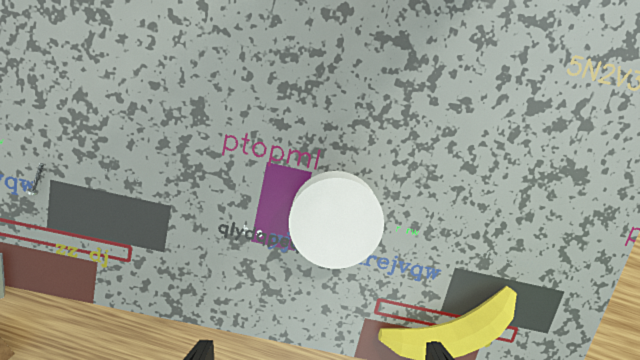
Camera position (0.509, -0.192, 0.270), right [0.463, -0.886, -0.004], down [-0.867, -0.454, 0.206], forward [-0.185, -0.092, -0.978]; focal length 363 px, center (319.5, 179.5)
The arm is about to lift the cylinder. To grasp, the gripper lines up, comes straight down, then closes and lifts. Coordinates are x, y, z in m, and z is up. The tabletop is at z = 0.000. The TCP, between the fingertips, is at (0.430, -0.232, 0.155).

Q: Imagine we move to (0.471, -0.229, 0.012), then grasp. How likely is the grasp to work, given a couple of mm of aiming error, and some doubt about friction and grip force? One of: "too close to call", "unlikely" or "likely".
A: unlikely

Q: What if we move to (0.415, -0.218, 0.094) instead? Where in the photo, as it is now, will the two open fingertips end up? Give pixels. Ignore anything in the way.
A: (211, 287) and (355, 288)
